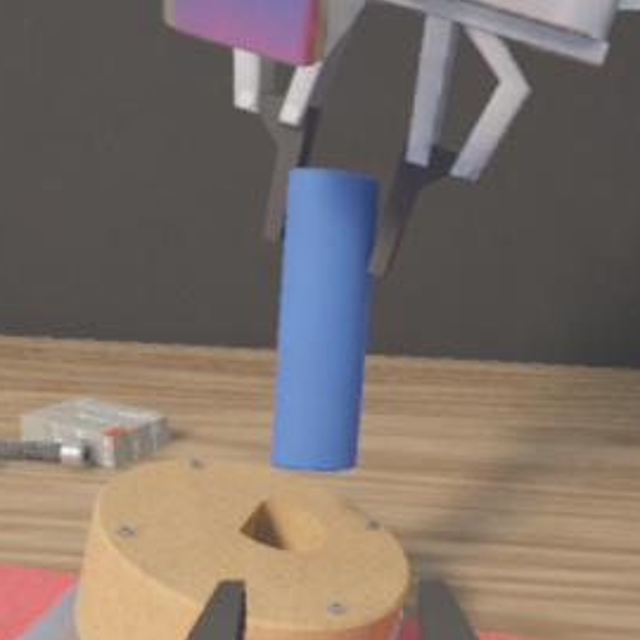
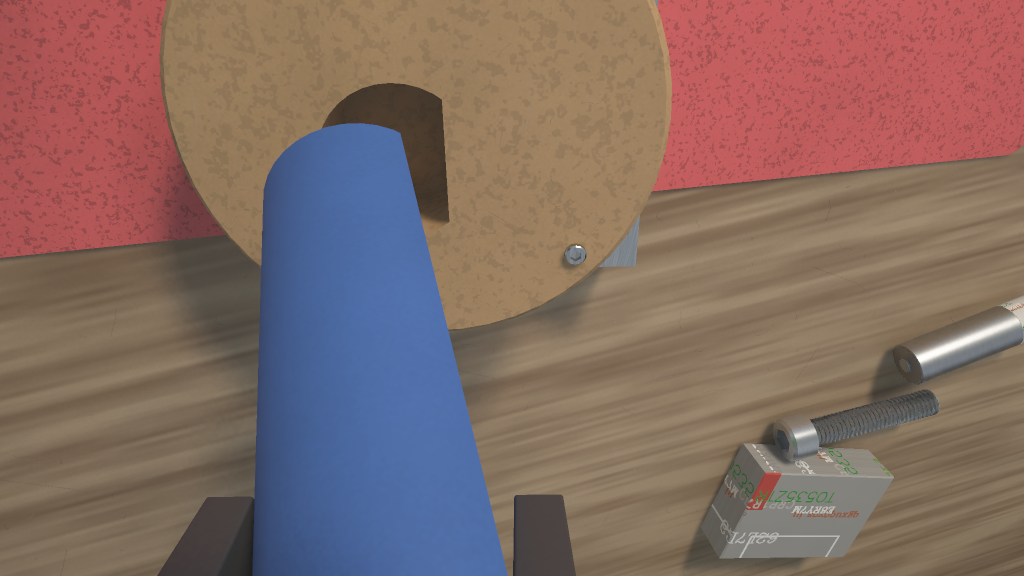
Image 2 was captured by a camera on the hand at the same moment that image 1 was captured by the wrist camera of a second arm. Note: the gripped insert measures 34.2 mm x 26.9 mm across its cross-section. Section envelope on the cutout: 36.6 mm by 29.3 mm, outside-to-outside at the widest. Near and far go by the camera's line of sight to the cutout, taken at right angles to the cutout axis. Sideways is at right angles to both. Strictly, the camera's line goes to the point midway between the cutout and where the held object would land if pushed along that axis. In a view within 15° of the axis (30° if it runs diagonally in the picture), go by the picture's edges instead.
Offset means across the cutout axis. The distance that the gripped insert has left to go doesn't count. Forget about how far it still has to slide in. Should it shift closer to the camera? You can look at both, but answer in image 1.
No

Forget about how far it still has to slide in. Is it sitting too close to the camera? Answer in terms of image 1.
Yes

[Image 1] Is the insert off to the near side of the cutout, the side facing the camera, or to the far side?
near

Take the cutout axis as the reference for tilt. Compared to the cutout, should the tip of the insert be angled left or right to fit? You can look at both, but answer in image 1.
Left.

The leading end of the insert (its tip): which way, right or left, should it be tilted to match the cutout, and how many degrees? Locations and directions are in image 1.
Left, 11.7°

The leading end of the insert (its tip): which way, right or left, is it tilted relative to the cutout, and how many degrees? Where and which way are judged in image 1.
Right, 11.7°

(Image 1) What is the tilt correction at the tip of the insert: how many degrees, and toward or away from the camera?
14.6° away from the camera

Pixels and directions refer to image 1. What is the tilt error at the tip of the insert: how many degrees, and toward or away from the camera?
14.6° toward the camera

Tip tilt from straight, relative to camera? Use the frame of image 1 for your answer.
14.6° toward the camera.

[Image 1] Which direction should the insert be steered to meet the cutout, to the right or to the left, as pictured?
It should be steered to the left.
